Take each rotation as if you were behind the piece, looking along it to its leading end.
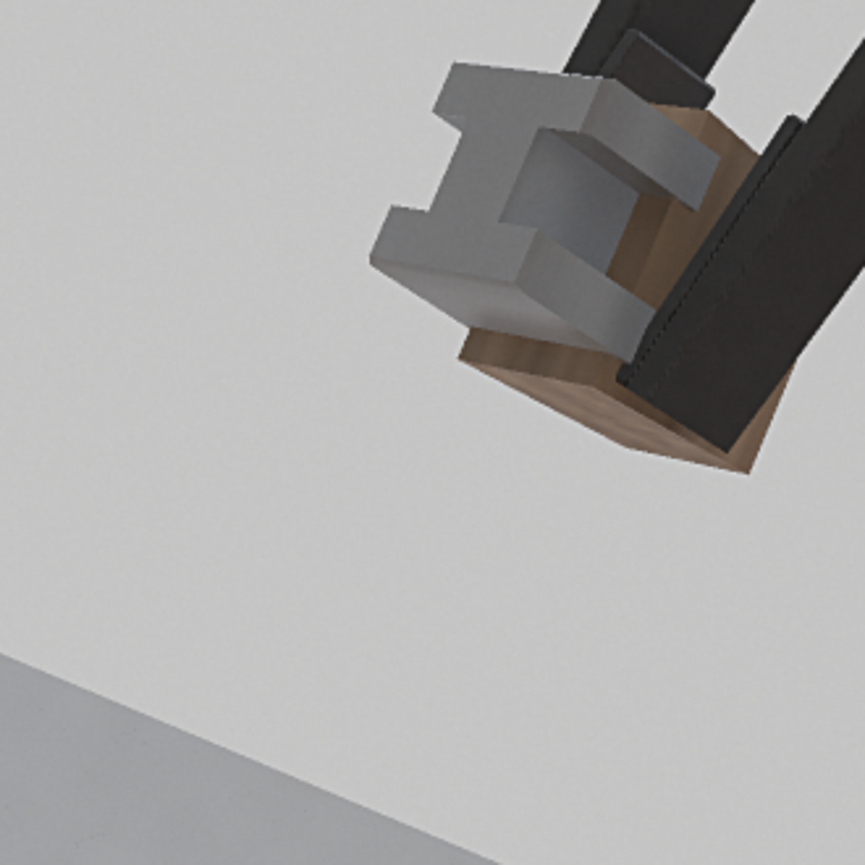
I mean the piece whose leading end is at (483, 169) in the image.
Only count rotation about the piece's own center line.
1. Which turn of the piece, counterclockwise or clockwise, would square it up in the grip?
Counterclockwise
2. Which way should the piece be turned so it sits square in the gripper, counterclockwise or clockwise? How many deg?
Counterclockwise, 16°
